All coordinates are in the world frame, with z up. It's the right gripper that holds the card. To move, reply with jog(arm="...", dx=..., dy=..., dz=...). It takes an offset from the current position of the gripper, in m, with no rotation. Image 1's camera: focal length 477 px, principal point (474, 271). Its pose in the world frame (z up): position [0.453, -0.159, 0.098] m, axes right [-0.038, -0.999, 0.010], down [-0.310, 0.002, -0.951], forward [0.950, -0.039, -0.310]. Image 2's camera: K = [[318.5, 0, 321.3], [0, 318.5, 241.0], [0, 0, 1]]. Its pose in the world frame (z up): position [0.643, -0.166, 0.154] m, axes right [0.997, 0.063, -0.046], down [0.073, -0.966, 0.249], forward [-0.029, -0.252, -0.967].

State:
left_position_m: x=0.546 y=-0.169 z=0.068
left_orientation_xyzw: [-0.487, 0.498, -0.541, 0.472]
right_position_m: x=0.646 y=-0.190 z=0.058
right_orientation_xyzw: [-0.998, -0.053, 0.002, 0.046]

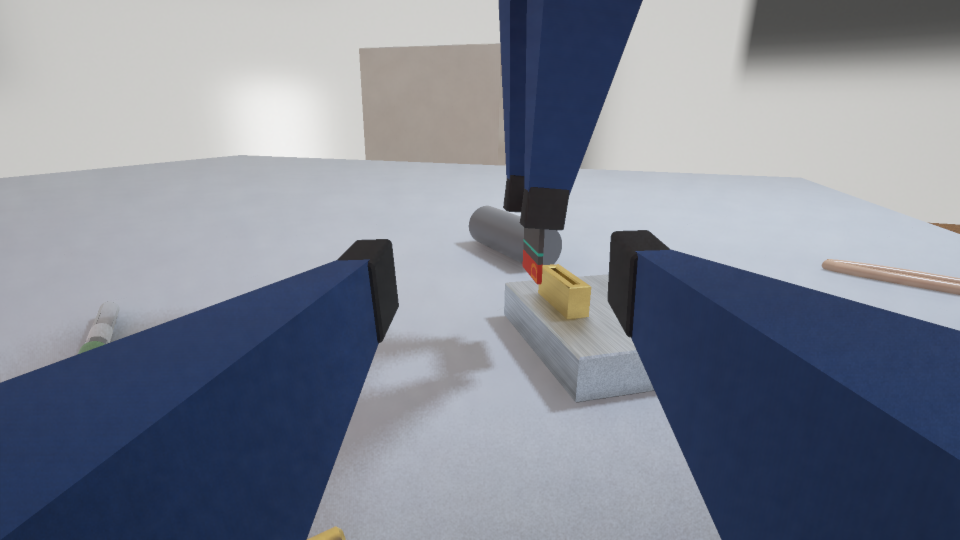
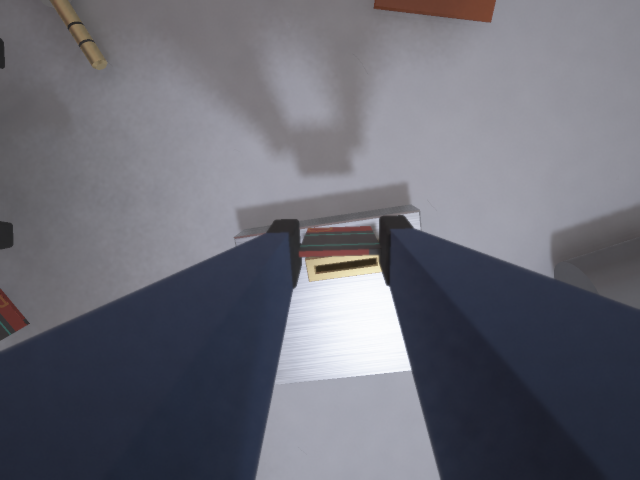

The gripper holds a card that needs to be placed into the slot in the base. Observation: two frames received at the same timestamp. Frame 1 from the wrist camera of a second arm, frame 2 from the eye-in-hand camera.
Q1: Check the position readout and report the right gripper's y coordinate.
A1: -0.190

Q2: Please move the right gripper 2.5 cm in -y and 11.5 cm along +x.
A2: jog(arm="right", dx=0.115, dy=-0.025, dz=0.000)
